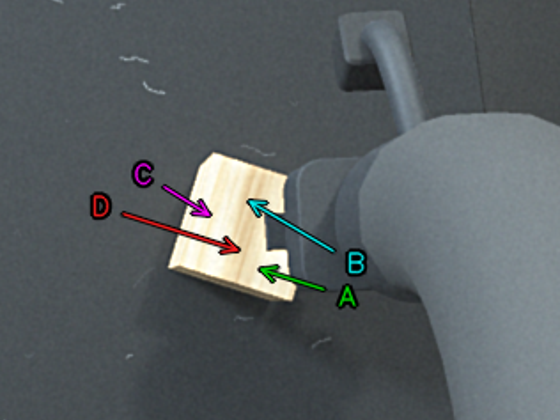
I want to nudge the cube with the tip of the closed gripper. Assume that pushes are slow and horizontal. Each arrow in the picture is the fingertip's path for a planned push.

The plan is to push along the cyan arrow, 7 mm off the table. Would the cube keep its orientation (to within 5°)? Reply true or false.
false
